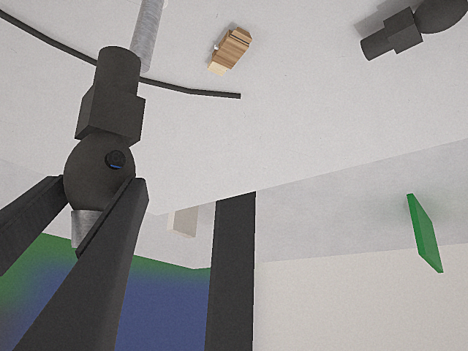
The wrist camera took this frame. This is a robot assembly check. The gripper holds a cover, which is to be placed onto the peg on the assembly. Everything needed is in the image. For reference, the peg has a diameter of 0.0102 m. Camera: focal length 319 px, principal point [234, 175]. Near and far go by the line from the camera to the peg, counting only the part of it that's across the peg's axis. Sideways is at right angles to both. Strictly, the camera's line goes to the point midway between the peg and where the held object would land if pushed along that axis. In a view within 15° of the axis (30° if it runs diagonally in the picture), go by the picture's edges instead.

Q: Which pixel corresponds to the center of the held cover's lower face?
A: [120, 59]

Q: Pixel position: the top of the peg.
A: [137, 65]

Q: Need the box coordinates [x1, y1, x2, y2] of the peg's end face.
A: [125, 56, 149, 73]

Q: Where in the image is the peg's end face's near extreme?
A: [140, 57]

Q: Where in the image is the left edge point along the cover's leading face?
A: [98, 52]

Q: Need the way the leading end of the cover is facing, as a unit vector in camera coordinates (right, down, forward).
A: [0.04, -0.96, 0.28]

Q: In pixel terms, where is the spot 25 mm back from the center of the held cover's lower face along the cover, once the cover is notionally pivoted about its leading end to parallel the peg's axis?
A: [107, 106]

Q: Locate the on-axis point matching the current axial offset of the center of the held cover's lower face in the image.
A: [137, 67]

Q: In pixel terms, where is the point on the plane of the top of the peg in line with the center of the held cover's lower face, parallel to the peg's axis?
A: [121, 56]

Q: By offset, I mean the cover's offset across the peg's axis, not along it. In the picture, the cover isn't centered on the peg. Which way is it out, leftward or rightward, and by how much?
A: Leftward, 7.3 mm

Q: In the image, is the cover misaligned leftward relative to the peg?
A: Yes

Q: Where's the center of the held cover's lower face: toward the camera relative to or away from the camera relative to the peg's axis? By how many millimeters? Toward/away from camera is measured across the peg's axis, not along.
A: toward, 1.6 mm

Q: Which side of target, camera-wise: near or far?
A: Near.

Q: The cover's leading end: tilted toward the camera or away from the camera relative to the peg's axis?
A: toward

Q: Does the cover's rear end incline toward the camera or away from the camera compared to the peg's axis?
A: away

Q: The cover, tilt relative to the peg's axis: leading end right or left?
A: left

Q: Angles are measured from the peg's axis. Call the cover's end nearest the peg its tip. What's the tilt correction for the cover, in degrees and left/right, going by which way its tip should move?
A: 4° right
